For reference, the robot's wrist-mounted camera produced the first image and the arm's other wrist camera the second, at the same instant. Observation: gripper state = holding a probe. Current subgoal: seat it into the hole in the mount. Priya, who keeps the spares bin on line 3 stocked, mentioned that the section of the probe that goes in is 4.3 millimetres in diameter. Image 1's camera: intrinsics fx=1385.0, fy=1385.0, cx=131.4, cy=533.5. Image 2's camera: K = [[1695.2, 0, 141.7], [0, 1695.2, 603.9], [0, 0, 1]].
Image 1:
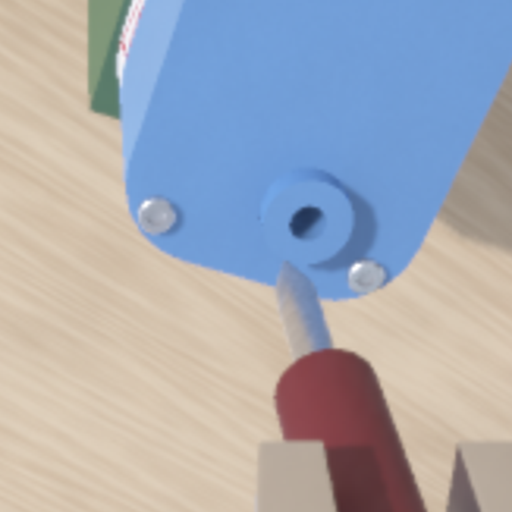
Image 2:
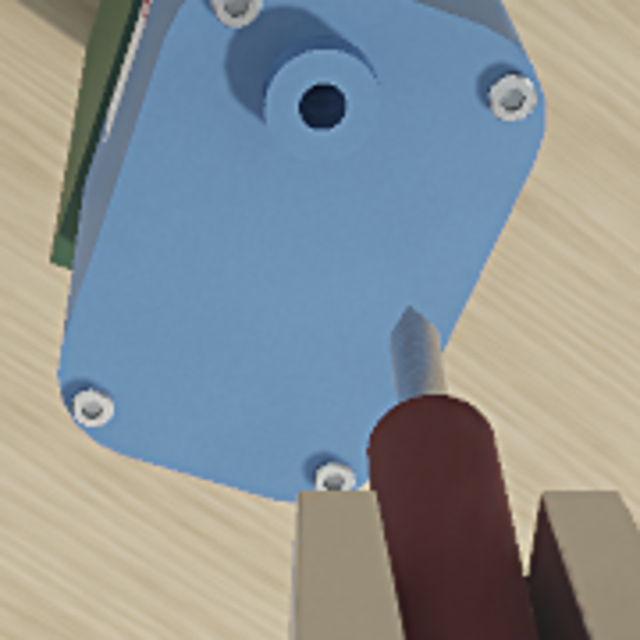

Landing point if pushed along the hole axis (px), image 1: [259, 160]
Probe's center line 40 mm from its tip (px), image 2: [446, 551]
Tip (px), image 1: [285, 262]

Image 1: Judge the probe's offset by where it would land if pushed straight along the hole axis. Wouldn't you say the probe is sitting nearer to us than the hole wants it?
Yes
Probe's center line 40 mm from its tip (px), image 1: [355, 485]
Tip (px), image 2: [409, 308]

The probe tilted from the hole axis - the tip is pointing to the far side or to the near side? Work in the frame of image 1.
Near side
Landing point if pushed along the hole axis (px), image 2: [382, 189]
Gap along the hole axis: 27.6 mm

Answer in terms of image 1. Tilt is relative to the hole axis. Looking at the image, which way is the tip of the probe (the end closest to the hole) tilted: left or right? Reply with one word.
left

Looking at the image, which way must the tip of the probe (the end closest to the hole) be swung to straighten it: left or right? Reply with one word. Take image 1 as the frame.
right
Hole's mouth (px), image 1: [308, 223]
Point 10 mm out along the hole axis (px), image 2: [328, 143]

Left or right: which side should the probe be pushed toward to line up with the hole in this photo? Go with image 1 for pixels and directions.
right
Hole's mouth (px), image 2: [322, 107]
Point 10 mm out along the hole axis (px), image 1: [318, 259]
